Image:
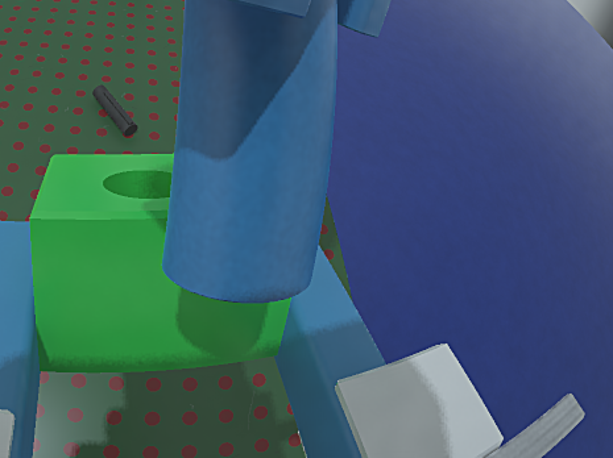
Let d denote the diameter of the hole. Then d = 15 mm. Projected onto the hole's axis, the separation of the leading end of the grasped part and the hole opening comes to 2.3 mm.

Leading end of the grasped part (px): [236, 273]
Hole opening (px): [147, 183]
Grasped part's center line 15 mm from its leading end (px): [255, 115]
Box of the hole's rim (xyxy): [103, 170, 191, 198]
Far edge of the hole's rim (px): [150, 170]
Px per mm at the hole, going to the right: 5.9
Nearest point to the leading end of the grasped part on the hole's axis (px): [147, 170]
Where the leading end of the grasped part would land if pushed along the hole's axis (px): [233, 293]
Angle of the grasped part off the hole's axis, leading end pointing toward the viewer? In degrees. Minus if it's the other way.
+8
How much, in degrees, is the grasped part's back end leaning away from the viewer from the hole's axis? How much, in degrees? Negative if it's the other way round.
+8
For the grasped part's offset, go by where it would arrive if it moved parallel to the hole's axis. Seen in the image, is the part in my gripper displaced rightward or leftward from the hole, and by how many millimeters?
Rightward, 12 mm
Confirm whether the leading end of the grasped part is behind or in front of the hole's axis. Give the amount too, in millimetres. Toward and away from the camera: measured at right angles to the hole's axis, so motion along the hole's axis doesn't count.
33 mm in front
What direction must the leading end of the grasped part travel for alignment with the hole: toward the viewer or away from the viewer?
Away
